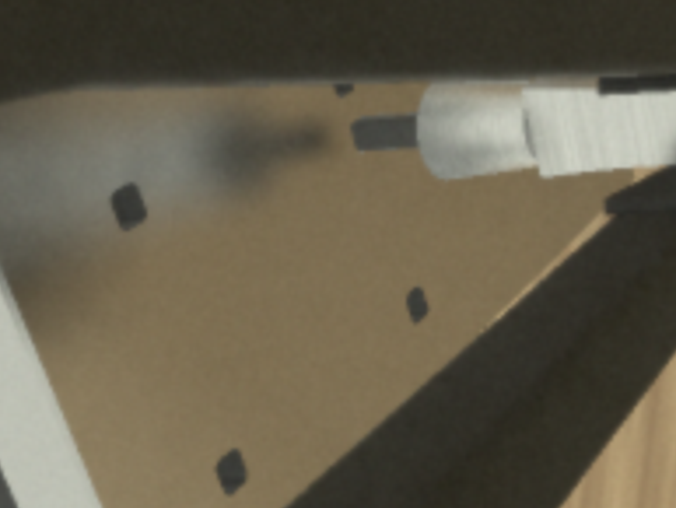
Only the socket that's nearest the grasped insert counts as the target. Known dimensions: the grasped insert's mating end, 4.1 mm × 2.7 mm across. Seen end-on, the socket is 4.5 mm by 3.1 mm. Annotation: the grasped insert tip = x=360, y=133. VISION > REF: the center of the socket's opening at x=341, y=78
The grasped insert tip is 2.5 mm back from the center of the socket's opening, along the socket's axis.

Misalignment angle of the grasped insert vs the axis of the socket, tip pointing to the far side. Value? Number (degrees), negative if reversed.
-1
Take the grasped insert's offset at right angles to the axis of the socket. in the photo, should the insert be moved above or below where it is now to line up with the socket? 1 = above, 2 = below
1
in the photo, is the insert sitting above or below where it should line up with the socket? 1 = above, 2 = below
2
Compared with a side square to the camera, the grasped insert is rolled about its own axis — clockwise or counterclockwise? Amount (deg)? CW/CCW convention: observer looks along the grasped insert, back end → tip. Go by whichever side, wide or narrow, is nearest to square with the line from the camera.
Can't tell exactly from this view: probably between 21° counterclockwise and 52° counterclockwise. I'd look again from closer, or from another side.
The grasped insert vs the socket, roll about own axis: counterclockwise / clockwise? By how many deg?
Hard to tell from this view: probably between 26° clockwise and 4° counterclockwise. A closer look or another angle would help.
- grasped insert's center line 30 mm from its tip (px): x=604, y=120
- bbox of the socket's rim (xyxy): [329, 58, 354, 97]
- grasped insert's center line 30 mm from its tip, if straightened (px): x=601, y=108
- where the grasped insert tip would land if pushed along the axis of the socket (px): x=341, y=135
